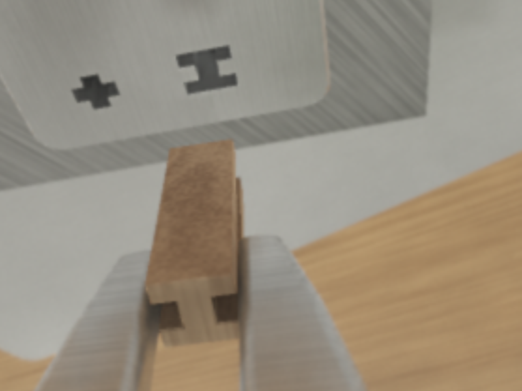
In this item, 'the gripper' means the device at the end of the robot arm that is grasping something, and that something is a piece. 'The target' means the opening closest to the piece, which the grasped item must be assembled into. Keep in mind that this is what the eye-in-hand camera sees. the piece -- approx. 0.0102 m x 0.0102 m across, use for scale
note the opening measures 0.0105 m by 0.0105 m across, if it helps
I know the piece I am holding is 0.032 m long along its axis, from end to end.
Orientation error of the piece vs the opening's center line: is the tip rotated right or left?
right
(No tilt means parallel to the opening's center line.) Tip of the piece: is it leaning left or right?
Right.
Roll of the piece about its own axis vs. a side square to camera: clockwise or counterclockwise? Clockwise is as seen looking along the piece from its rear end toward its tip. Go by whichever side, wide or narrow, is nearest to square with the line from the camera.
counterclockwise
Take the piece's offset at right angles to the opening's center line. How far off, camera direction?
2.1 mm too close to the camera.
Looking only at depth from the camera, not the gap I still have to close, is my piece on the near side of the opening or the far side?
It's on the near side.
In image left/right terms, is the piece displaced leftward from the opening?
Yes
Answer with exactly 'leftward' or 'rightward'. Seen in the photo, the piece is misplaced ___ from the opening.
leftward
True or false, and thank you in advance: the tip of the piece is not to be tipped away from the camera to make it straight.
True
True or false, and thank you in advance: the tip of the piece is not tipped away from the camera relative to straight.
False
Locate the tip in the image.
[207, 169]
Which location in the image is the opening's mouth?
[207, 71]
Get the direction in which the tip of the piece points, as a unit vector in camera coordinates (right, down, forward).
[0.01, -0.45, 0.90]
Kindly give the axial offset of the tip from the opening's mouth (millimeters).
27.1
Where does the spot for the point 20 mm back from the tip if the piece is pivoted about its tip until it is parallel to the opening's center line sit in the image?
[214, 277]
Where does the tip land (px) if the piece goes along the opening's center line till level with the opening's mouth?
[200, 63]
